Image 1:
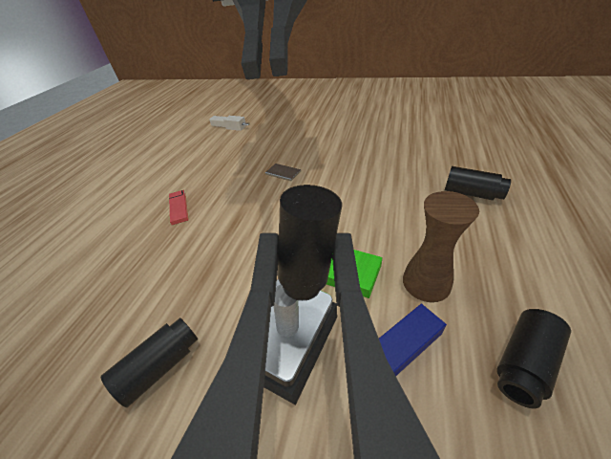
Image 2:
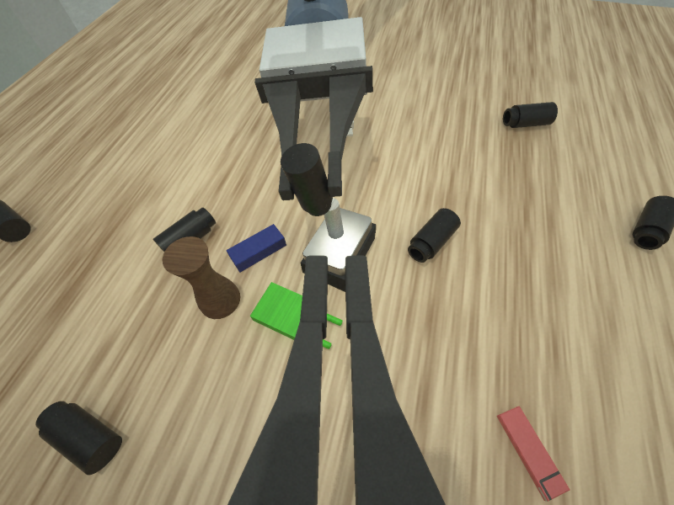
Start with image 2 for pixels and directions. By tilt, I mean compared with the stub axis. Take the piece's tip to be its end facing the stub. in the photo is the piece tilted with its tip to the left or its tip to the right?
right
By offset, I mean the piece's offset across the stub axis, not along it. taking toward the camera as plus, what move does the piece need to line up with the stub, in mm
-2 mm
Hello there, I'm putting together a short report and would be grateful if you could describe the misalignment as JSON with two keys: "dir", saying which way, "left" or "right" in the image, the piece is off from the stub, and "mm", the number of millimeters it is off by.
{"dir": "left", "mm": 8}
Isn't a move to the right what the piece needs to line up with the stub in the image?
Yes
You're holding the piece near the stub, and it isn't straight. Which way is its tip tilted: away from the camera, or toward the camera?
away
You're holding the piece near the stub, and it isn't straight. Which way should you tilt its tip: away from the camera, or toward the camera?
toward
